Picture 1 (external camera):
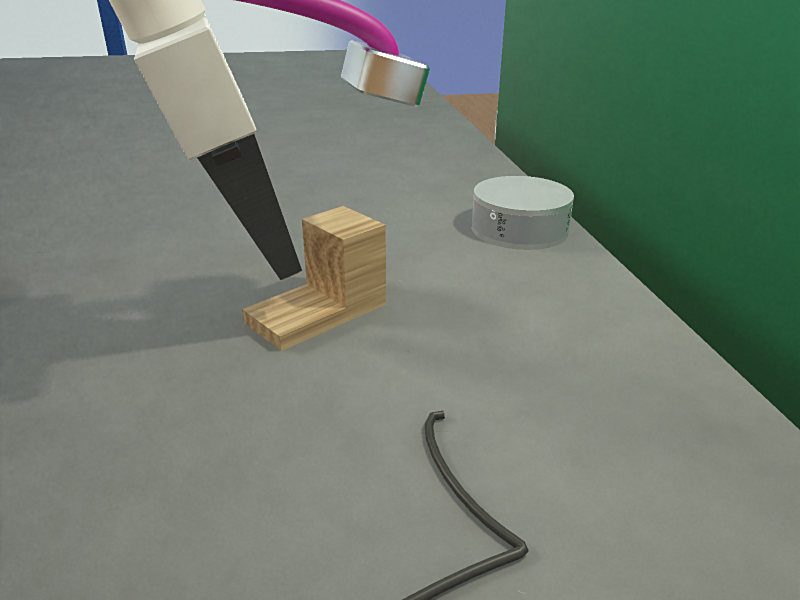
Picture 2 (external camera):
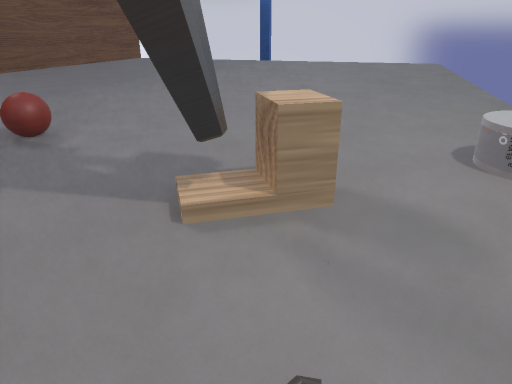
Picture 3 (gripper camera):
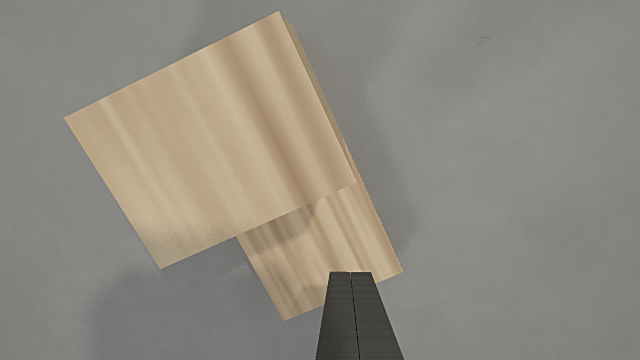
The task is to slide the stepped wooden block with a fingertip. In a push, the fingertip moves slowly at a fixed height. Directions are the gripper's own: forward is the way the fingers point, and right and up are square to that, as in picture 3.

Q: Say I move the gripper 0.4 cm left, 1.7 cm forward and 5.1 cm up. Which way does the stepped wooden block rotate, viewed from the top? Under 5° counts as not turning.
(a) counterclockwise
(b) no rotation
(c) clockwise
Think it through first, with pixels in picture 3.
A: The push goes from (348, 287) to (337, 77).
In picture 3, it goes mostly up.
The center of mass is at (257, 151). Projected to the push's height, it's at (249, 167).
The push's line passes right of the center of mass.
Pushing up, right of the center of mass, turns it counterclockwise.
Answer: a

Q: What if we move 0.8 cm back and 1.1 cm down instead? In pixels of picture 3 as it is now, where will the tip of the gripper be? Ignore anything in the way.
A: (348, 341)

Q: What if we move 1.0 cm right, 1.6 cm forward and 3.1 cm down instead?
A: (370, 313)
